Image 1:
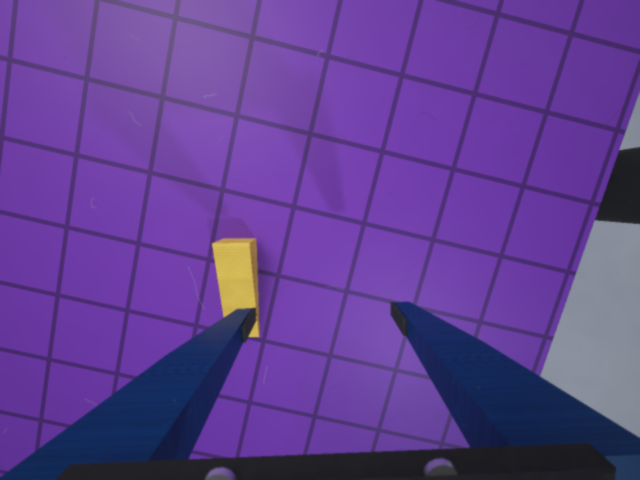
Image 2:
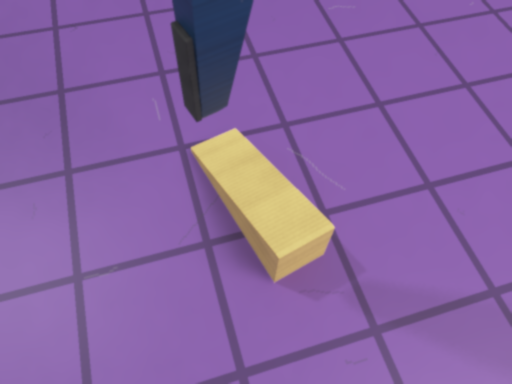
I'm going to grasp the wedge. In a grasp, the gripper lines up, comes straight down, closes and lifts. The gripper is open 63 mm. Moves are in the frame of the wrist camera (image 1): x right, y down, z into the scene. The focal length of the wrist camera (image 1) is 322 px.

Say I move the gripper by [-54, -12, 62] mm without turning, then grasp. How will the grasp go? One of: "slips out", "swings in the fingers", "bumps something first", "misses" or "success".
success

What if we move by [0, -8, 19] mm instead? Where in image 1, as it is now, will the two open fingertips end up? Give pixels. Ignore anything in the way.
[263, 289] and [382, 284]

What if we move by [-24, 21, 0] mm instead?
[204, 357] and [338, 352]

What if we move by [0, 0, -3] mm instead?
[254, 315] and [391, 309]

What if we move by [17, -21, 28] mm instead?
[297, 265] and [410, 260]
